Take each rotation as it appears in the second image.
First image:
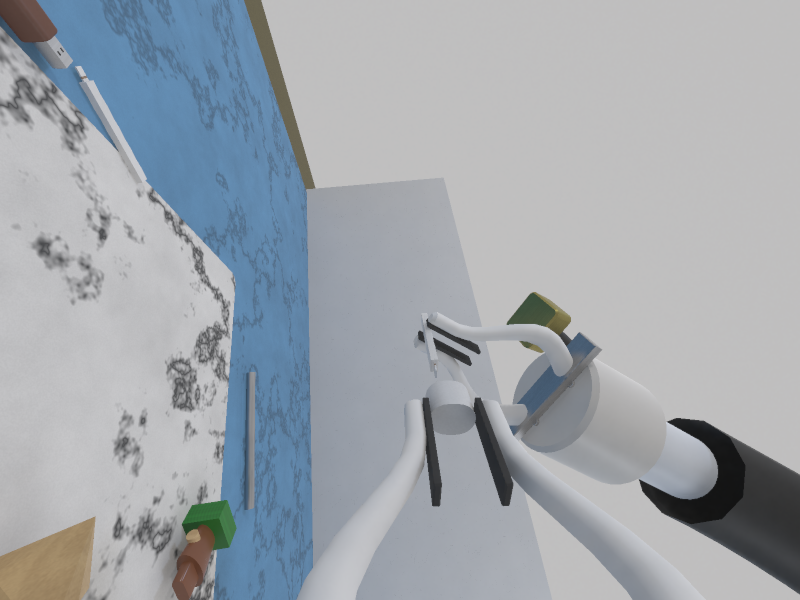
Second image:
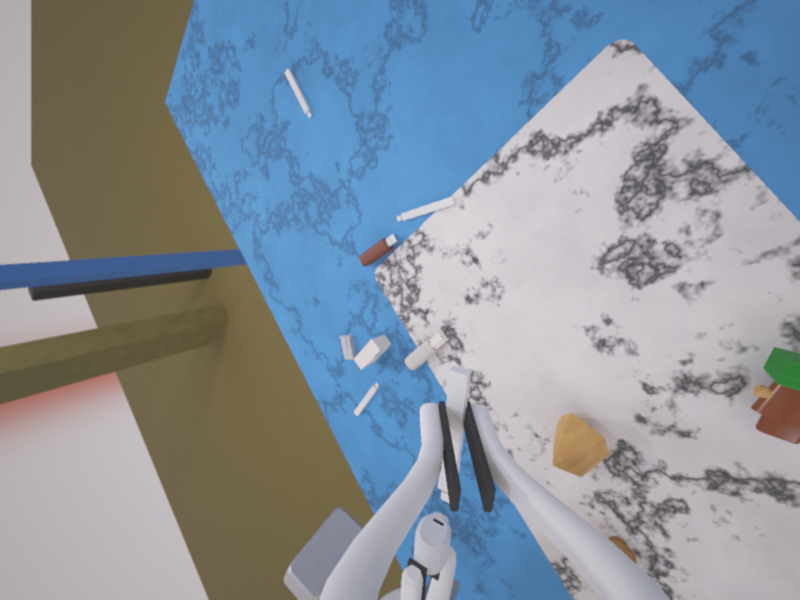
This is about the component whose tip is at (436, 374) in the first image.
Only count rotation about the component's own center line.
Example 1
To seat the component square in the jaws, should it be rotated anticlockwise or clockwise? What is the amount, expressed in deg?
31° anticlockwise
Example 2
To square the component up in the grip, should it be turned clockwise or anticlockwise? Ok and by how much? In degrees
31° anticlockwise
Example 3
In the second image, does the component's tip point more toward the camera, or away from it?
away
